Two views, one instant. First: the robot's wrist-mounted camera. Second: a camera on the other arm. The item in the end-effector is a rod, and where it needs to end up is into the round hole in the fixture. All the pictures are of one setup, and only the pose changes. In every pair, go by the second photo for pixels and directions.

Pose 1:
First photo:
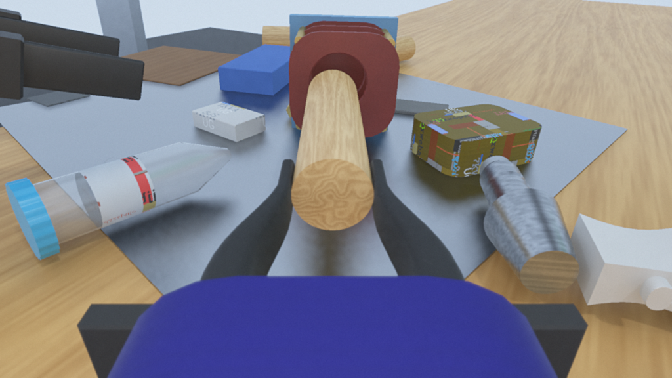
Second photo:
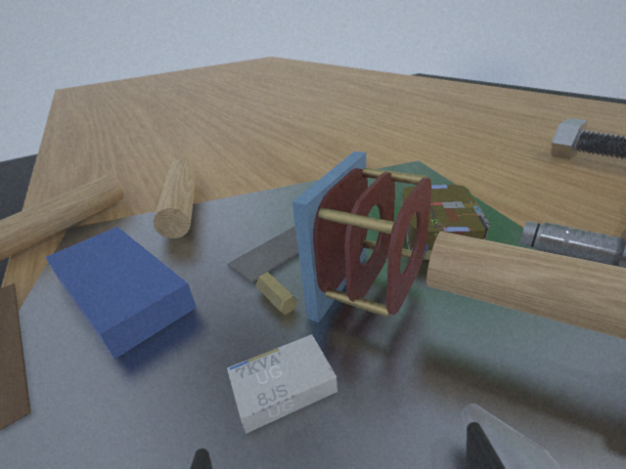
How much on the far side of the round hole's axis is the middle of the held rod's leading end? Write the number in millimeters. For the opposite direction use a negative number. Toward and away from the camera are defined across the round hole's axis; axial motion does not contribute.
-1

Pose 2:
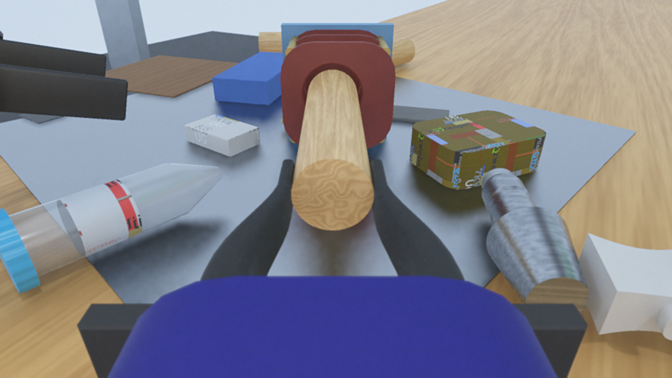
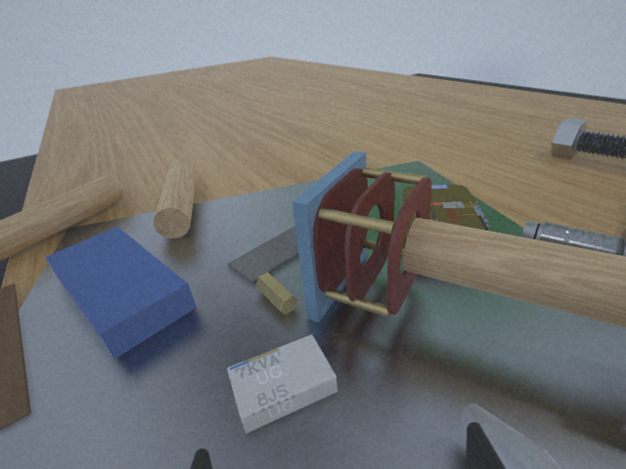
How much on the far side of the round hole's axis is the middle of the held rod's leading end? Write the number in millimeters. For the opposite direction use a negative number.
0

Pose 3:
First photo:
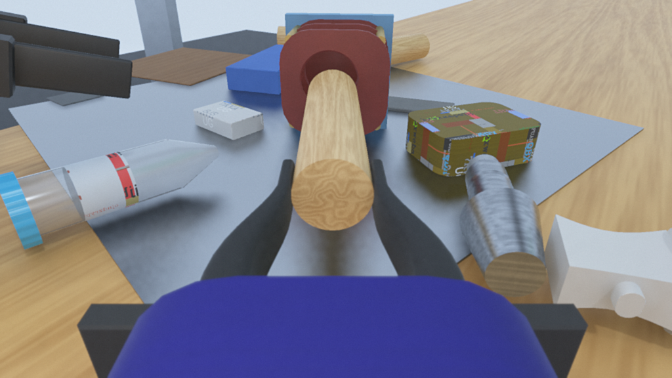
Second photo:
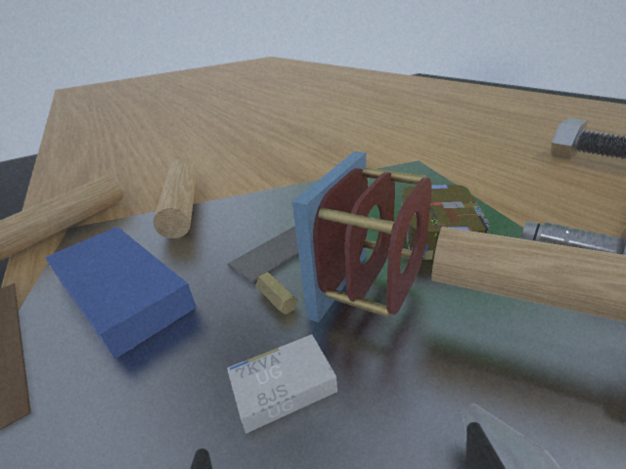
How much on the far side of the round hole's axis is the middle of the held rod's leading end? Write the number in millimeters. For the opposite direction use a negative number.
4

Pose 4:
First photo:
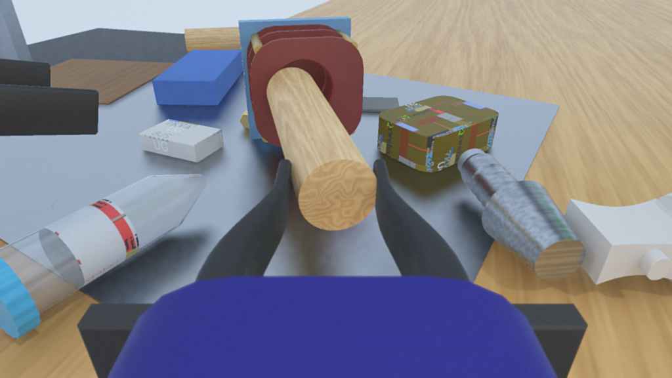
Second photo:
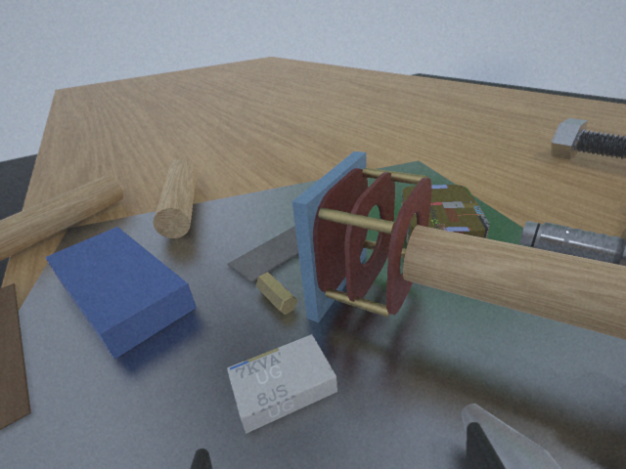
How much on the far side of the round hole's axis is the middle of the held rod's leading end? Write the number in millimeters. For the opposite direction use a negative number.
-5
